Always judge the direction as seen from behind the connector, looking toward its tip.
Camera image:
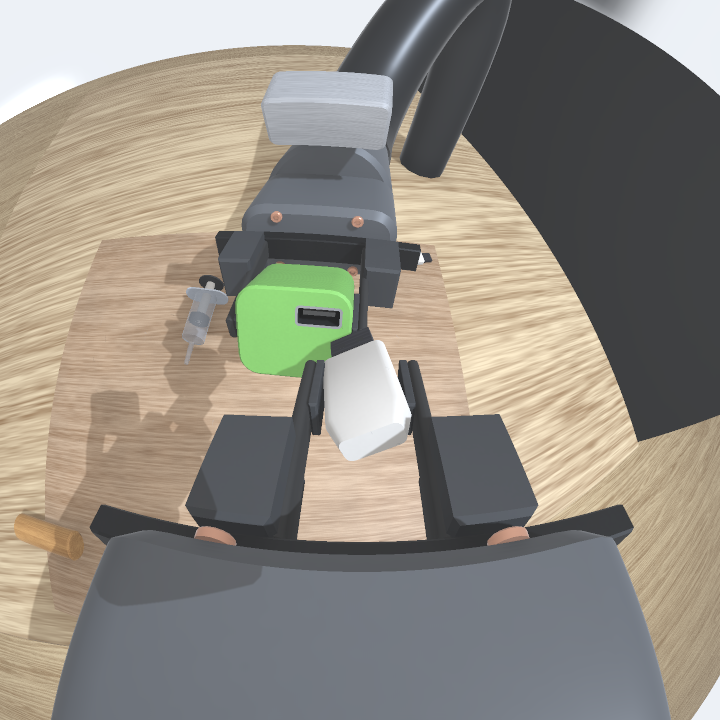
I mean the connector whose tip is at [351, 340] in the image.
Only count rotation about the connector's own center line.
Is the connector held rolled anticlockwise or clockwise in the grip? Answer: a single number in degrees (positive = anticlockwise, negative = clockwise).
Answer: 21

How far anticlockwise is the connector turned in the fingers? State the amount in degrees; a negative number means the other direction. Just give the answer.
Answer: 21
